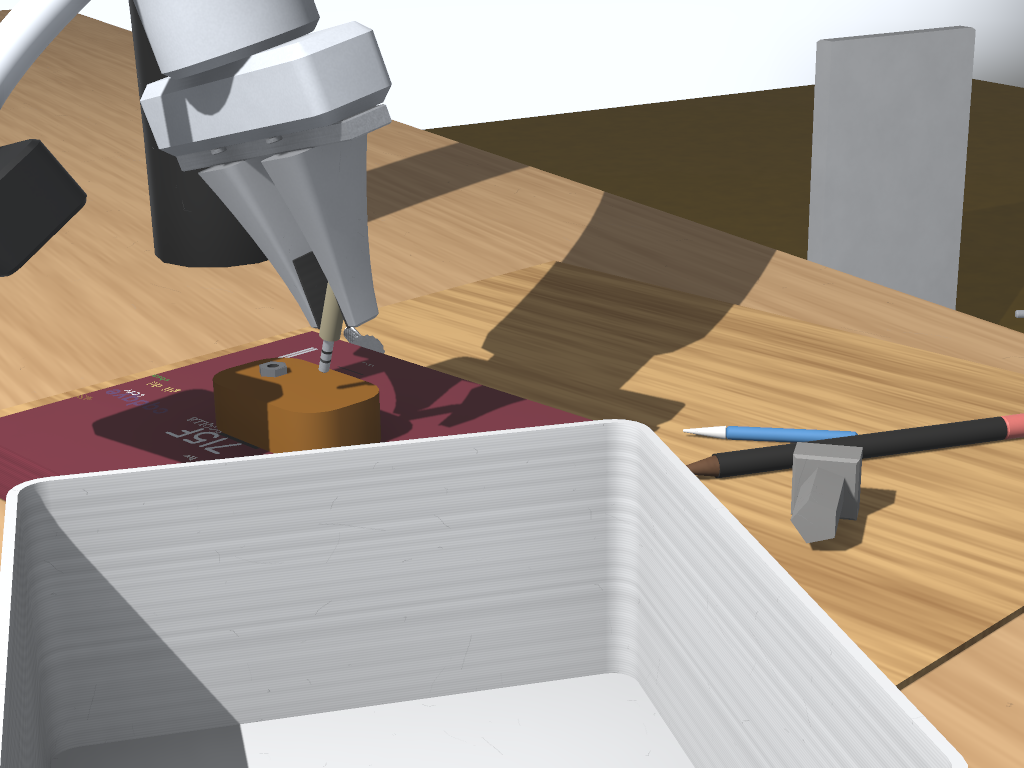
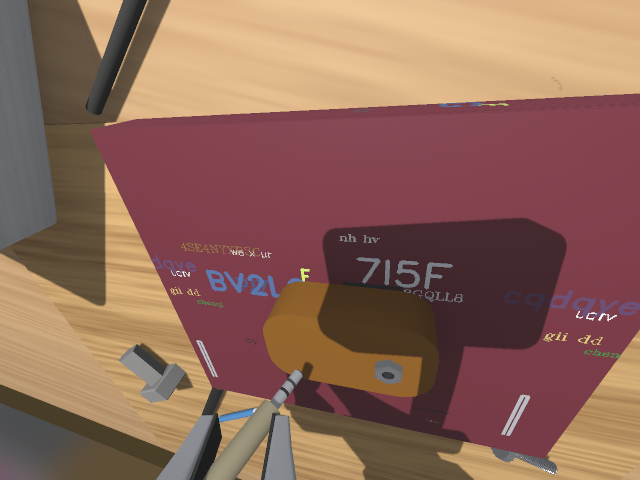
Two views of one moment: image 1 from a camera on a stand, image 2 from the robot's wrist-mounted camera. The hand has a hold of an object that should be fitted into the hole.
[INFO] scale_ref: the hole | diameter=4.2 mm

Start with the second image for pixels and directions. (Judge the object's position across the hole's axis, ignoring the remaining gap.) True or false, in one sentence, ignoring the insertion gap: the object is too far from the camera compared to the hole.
True, it is too far from the camera.
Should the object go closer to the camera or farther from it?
Closer
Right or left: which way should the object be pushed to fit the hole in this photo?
It should be pushed to the right.
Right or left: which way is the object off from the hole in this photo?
It's off to the left.
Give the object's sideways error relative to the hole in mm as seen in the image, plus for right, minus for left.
-29.6 mm
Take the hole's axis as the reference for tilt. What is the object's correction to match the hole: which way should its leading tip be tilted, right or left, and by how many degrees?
Left, 20 degrees
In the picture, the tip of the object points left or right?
right
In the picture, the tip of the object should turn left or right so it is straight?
left
